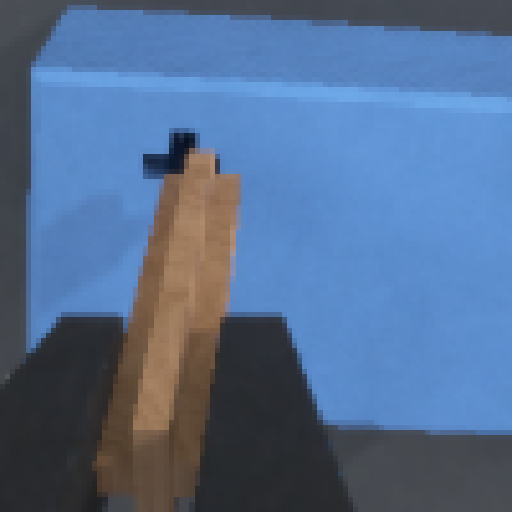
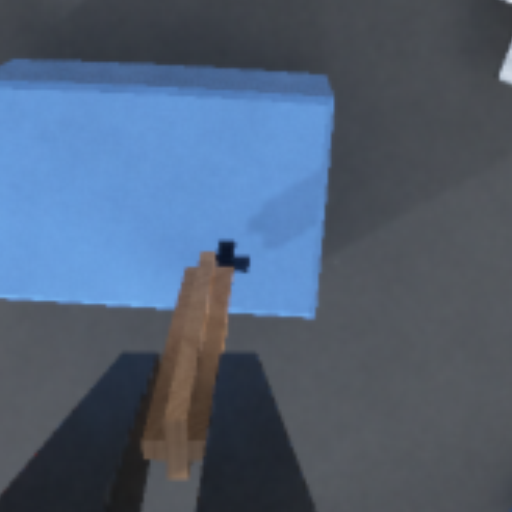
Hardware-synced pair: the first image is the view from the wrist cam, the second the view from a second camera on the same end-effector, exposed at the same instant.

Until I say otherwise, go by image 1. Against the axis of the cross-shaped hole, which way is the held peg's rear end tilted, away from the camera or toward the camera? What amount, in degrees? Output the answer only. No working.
0 deg

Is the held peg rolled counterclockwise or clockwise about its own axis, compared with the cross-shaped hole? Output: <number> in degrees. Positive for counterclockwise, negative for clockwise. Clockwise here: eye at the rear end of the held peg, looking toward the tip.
4
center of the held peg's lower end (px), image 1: (202, 185)
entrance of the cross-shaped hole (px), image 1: (181, 168)
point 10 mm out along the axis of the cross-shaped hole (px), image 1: (175, 193)
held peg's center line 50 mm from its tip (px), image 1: (173, 352)
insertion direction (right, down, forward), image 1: [0.00, -0.37, 0.93]
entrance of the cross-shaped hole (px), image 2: (225, 263)
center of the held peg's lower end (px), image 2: (209, 273)
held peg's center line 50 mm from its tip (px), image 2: (190, 373)
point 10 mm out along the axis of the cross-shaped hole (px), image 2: (223, 278)
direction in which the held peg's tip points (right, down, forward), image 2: [0.00, -0.37, 0.93]
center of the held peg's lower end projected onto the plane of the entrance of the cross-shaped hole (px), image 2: (210, 262)
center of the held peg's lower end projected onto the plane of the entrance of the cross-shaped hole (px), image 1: (205, 168)

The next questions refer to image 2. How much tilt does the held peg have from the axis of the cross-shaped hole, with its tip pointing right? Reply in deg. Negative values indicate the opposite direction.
0
